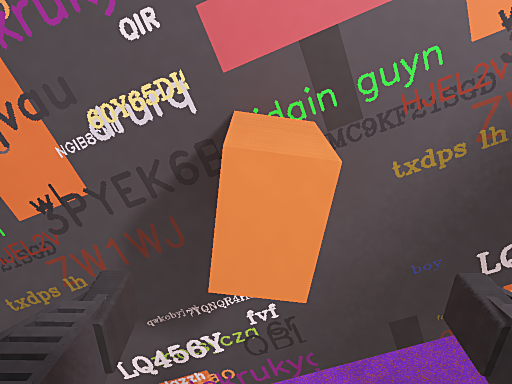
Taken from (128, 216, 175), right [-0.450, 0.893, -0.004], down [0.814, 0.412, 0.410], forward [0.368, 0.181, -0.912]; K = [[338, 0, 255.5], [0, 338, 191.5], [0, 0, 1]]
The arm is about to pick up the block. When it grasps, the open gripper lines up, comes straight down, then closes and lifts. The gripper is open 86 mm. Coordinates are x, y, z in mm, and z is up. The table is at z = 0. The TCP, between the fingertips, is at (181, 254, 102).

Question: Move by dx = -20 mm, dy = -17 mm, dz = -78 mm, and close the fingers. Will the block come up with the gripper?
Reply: Yes

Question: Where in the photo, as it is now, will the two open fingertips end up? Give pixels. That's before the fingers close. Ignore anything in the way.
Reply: (171, 132) and (360, 133)

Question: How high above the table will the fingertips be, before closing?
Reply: 24 mm
